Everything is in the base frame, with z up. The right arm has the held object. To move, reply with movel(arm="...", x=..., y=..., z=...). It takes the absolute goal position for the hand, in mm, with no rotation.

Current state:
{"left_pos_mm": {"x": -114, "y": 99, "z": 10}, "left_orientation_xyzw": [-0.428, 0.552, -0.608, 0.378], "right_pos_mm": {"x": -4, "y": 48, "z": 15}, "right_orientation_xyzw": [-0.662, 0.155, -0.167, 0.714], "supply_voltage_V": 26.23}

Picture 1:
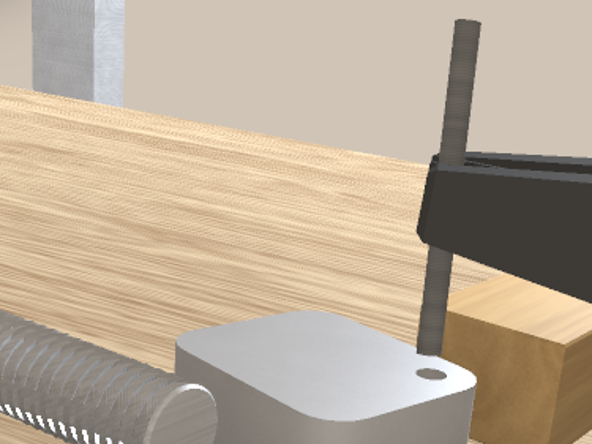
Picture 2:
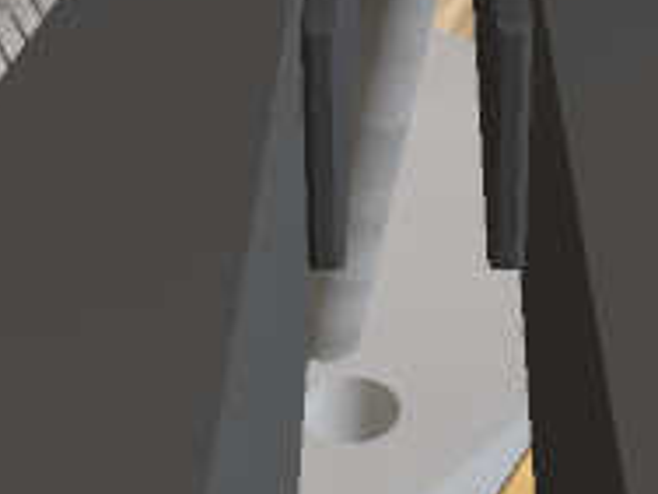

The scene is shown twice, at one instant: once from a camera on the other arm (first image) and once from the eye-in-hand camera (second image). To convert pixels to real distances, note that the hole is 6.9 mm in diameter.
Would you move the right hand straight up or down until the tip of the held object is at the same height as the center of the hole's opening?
movel(arm="right", x=-4, y=48, z=10)
